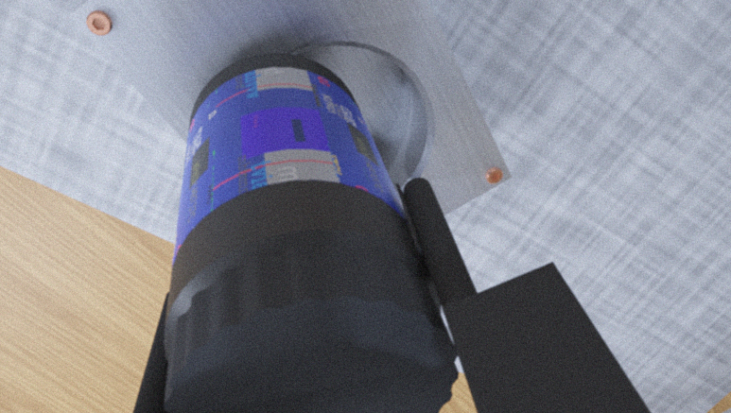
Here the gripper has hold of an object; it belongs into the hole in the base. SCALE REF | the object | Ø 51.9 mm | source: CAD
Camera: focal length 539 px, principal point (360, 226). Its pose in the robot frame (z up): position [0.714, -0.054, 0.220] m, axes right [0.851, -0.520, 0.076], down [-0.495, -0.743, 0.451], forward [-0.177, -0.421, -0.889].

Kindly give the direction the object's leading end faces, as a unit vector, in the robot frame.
[0.00, 0.22, -0.98]
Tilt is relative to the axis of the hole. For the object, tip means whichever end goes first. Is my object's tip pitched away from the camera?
No.
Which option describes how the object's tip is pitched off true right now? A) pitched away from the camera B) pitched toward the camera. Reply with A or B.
B
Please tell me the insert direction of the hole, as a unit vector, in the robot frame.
[0.00, 0.18, -0.98]
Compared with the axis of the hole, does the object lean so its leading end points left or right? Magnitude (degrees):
1 deg left
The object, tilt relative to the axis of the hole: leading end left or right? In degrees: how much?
1 deg left
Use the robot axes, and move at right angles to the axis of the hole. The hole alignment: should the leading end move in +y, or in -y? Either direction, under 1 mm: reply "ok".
-y
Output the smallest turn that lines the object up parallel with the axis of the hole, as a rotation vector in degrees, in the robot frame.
[-2, 0, 0]
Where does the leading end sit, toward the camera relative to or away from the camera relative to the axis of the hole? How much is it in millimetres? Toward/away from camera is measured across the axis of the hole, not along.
9.7 mm toward
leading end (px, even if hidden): (277, 134)
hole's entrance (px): (337, 142)
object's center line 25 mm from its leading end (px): (284, 177)
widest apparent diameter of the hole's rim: 189 px
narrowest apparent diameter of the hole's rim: 169 px
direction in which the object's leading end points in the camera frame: [-0.19, -0.60, 0.77]
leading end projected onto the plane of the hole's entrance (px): (277, 126)
